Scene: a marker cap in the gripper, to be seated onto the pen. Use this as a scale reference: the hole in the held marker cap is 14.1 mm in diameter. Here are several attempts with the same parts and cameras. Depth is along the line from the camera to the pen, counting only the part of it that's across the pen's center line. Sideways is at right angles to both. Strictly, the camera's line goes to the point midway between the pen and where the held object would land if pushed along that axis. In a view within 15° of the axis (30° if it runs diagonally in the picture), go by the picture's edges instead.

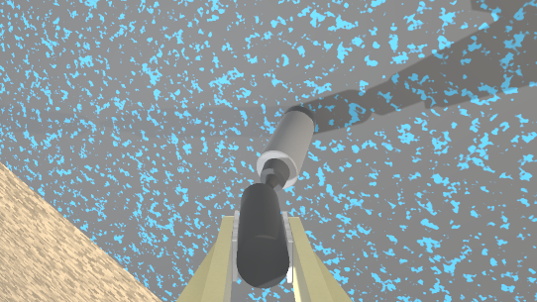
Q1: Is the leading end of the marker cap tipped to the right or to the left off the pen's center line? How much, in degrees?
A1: 11° left
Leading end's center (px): (259, 201)
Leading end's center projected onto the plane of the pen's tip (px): (265, 188)

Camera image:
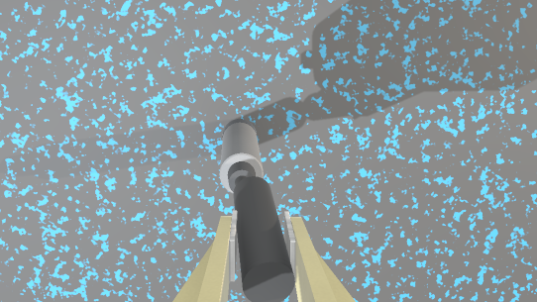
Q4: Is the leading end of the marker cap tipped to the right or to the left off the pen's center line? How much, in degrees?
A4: 3° left
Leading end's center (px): (252, 192)
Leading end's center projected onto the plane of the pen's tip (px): (251, 187)

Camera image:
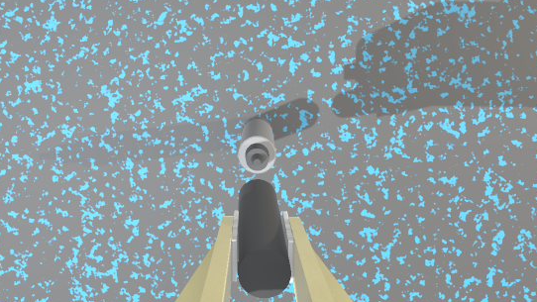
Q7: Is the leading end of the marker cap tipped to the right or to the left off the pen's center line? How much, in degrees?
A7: 3° left
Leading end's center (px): (257, 197)
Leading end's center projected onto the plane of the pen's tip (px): (257, 171)

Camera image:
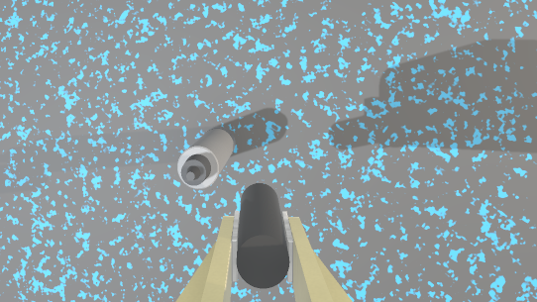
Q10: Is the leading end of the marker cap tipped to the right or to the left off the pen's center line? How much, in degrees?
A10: 6° left
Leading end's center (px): (259, 201)
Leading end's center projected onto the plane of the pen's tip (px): (260, 198)

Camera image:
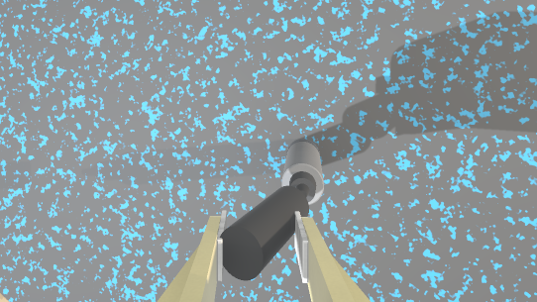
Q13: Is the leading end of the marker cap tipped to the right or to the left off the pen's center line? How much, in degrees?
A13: 19° right
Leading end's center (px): (290, 205)
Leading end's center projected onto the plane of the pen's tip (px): (292, 192)

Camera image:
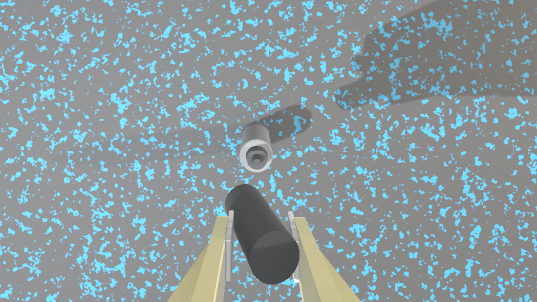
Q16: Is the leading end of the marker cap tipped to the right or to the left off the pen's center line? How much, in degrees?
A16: 14° left
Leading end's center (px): (243, 203)
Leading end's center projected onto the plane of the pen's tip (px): (245, 164)

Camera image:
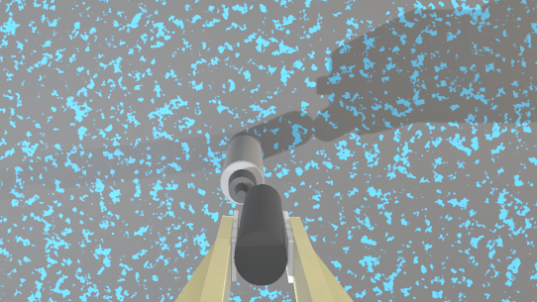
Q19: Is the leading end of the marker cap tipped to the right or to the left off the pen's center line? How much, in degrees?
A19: 3° right
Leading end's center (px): (262, 203)
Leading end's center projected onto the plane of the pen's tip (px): (262, 202)

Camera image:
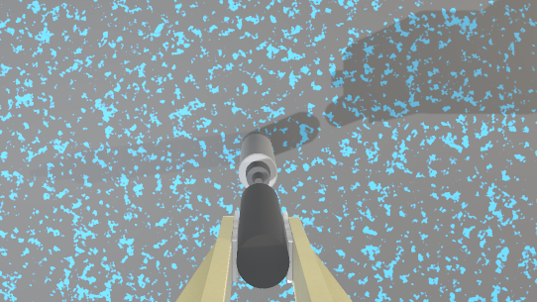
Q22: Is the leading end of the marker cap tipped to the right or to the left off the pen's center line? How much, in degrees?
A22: 0°
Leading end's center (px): (259, 201)
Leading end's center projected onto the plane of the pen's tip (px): (258, 182)
